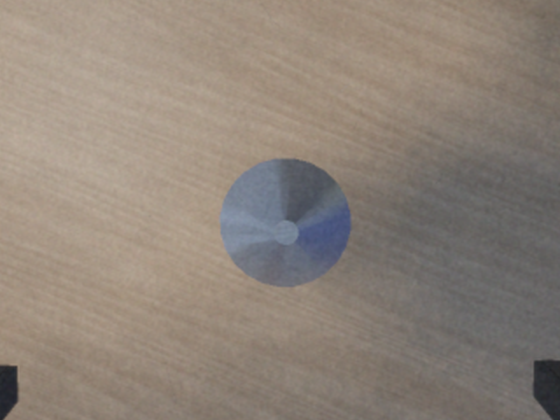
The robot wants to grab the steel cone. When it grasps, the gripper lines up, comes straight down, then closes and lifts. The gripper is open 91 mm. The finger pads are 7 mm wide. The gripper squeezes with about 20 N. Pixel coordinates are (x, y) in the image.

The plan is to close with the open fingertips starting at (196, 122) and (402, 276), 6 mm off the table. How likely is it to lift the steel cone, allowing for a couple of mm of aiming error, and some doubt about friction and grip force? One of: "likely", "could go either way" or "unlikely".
unlikely
